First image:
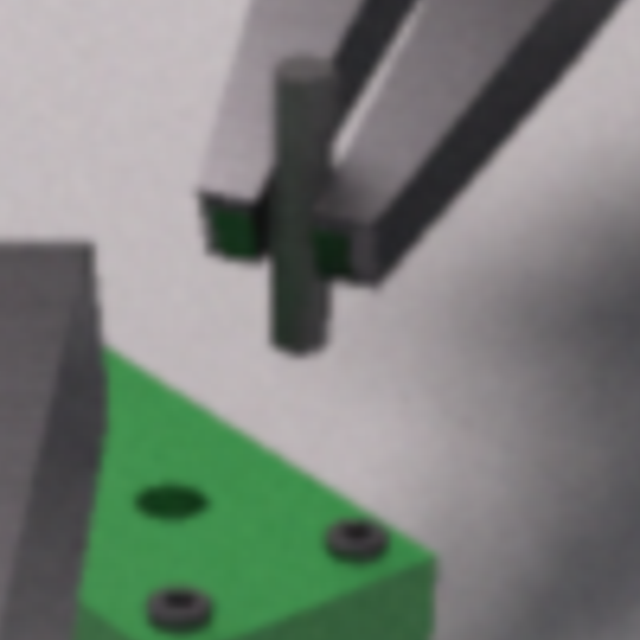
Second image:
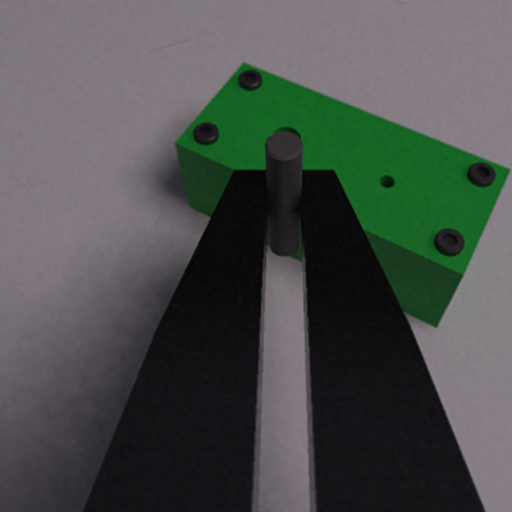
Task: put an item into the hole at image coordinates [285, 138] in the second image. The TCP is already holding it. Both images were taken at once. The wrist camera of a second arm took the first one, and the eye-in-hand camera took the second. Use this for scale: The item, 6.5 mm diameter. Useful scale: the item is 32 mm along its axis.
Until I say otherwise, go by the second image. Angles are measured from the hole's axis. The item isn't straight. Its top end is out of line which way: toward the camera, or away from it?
away

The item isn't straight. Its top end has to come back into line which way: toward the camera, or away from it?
toward

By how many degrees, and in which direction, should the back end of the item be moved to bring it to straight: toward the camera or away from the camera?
2.2°, toward the camera

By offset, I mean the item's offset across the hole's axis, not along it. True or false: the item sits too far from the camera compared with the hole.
False

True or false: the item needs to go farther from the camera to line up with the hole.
True

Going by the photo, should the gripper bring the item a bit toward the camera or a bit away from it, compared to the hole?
A bit away from the camera, 31.4 mm.
